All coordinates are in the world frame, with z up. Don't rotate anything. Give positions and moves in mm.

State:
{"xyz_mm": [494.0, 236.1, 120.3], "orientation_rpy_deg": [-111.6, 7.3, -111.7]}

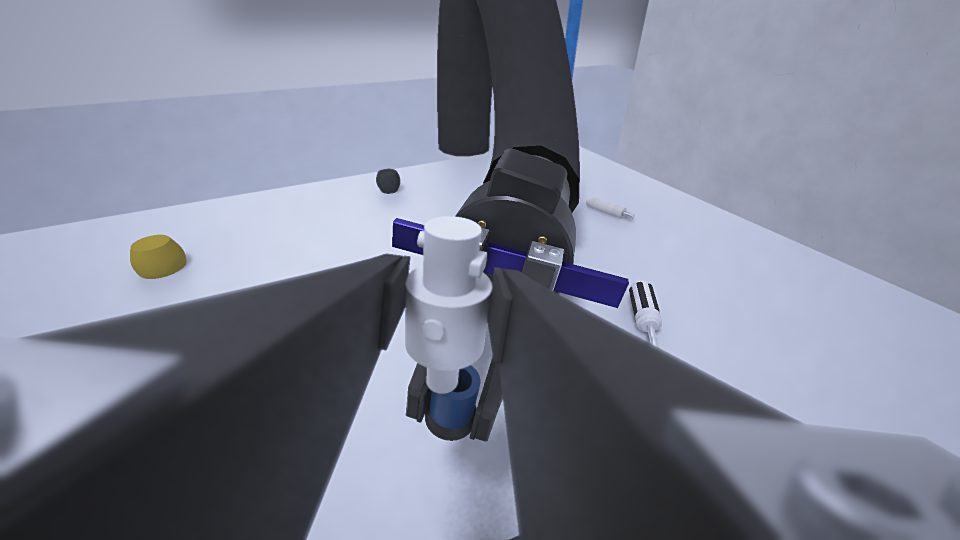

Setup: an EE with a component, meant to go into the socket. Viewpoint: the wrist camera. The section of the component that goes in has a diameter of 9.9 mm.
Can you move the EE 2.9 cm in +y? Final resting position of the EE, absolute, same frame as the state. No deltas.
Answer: [494.0, 265.1, 120.3]

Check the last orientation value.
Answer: [-111.6, 7.3, -111.7]
